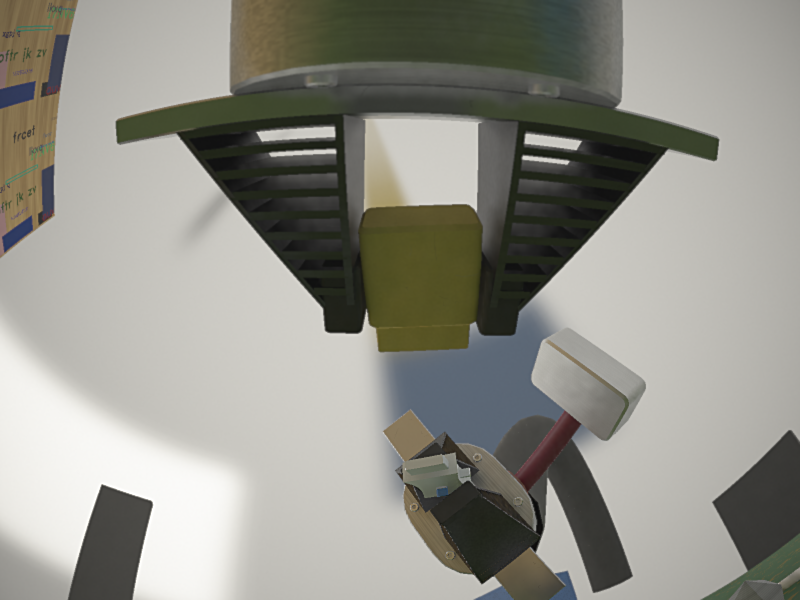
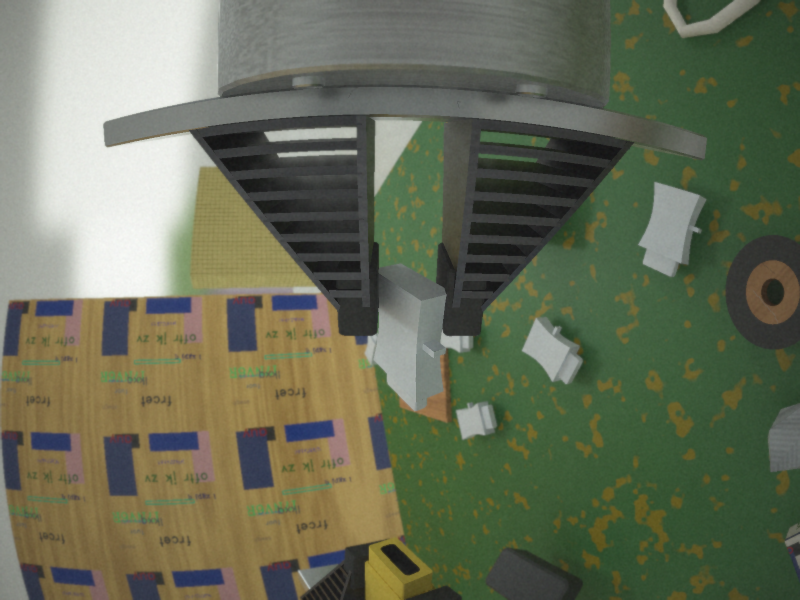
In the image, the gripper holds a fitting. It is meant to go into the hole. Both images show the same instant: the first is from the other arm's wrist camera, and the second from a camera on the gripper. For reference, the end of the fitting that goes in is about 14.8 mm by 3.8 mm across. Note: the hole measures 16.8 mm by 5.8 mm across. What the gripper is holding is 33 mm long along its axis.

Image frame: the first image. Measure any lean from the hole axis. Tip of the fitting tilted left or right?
Left
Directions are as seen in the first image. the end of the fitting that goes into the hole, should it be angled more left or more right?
right
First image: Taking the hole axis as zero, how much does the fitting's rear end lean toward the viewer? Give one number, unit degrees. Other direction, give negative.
-13
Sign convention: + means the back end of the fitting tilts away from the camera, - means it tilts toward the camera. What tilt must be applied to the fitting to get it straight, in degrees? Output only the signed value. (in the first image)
-13
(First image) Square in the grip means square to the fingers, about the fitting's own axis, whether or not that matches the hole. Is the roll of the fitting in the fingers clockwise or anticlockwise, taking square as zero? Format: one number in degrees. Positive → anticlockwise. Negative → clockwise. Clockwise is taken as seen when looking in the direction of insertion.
31
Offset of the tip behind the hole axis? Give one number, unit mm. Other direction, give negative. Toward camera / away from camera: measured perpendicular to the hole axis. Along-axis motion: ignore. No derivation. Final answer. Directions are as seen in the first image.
0
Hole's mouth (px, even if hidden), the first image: (422, 336)
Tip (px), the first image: (423, 462)
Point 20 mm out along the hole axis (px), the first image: (423, 391)
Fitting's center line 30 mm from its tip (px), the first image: (445, 484)
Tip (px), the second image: (405, 394)
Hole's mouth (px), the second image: (399, 558)
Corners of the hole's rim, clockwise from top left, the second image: (378, 547), (393, 542), (422, 570), (406, 576)
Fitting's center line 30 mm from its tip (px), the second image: (409, 290)
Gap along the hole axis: 57 mm
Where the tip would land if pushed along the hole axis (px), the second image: (399, 558)
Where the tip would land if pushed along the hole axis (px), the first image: (421, 337)
